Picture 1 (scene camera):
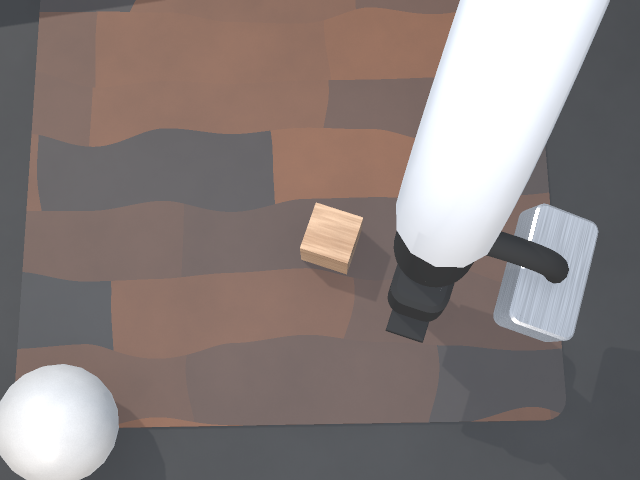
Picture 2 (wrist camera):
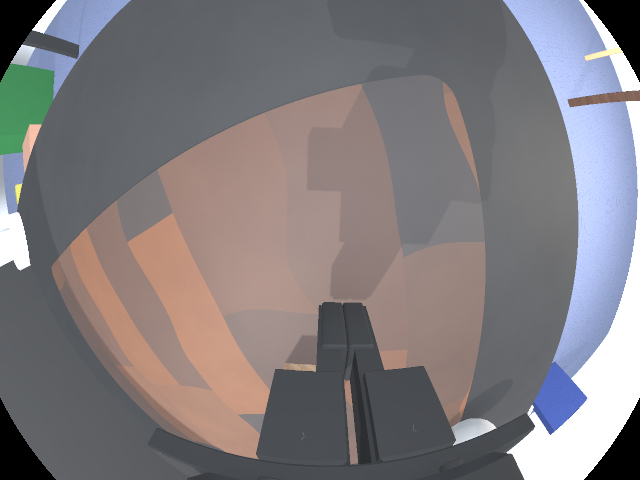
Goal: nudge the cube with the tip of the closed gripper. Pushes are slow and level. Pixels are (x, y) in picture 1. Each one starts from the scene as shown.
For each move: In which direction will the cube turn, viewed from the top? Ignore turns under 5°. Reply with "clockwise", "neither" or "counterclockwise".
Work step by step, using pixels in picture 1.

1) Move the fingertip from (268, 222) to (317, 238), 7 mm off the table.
Center of mass: (331, 239)
The line of the push goes through the center of mass.
That leaves almost no lever to turn it.
Answer: neither

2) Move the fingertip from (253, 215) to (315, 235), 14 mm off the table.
Center of mass: (331, 239)
The line of the push goes through the center of mass.
That leaves almost no lever to turn it.
Answer: neither

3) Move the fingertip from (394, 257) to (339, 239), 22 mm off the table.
Center of mass: (331, 239)
The line of the push goes through the center of mass.
That leaves almost no lever to turn it.
Answer: neither

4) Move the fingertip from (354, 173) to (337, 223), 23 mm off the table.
Center of mass: (331, 239)
Looking along the push, its line passes 1 mm left of the center of mass.
That leaves almost no lever to turn it.
Answer: neither

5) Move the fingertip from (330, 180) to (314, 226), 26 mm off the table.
Center of mass: (331, 239)
Looking along the push, its line passes 12 mm right of the center of mass.
Pushing on the right turns it counterclockwise.
Answer: counterclockwise
